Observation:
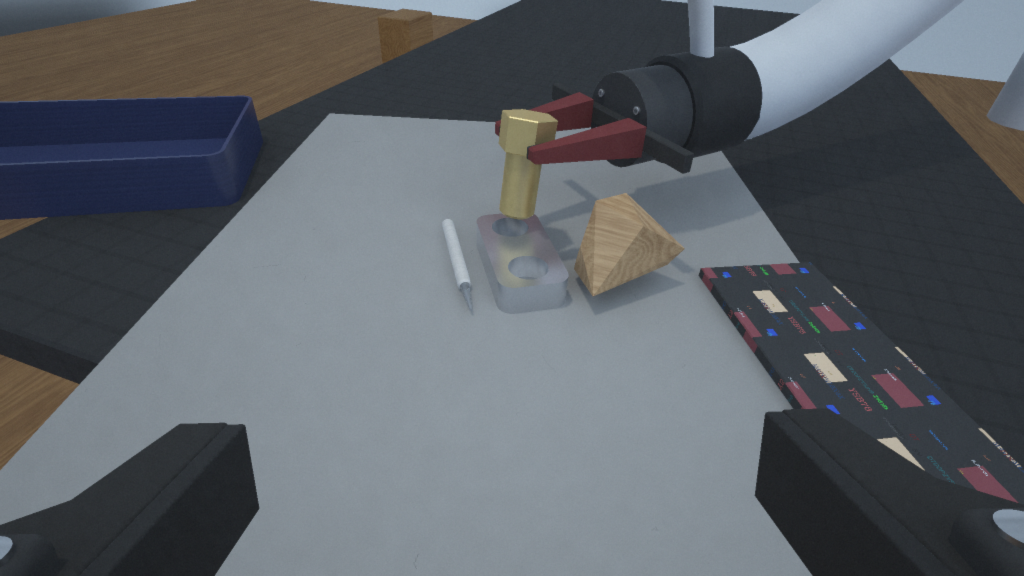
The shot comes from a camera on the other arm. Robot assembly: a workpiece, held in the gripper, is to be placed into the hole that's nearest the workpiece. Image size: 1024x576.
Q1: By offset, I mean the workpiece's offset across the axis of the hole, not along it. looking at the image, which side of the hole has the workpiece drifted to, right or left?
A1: right
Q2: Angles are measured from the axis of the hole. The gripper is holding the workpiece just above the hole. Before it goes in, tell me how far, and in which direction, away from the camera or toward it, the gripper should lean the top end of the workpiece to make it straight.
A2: 8 degrees, toward the camera
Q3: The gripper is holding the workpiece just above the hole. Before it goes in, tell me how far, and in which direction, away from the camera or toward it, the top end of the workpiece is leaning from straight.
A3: 8 degrees, away from the camera
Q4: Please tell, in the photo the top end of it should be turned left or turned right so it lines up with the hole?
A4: left
